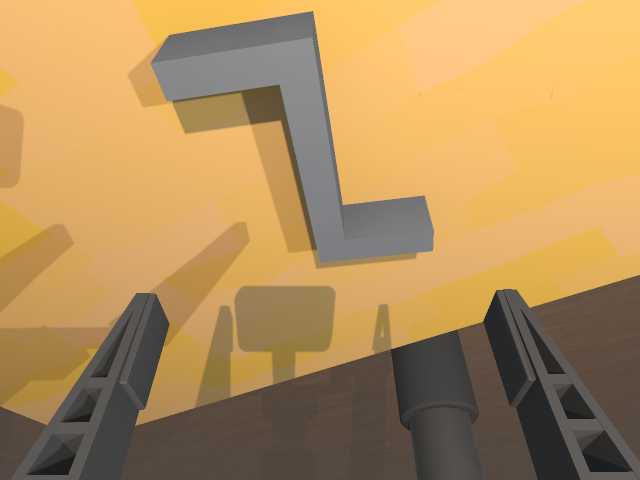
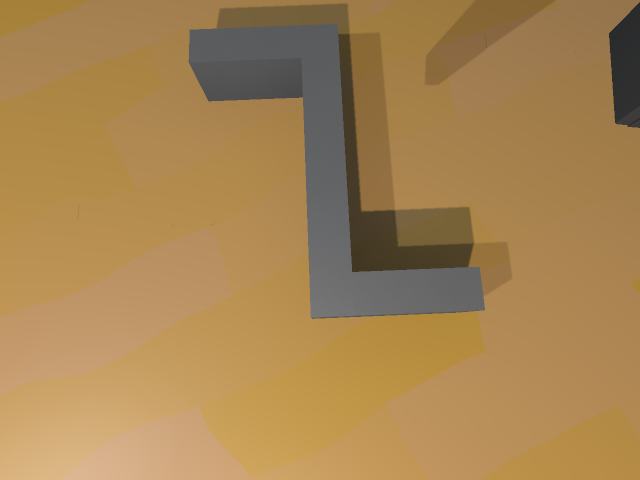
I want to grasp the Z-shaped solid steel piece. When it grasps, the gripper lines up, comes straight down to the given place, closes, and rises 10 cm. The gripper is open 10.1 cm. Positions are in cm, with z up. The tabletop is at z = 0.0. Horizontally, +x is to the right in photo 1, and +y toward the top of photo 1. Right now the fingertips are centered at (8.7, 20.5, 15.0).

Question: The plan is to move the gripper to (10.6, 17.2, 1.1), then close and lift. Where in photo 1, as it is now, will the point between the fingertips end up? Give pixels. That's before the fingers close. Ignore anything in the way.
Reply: (354, 148)

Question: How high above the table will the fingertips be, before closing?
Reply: 1.1 cm

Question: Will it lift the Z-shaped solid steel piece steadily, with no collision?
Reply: Yes.

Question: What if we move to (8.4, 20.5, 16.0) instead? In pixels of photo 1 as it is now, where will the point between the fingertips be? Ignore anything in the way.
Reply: (315, 333)

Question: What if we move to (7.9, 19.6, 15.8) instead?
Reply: (300, 345)
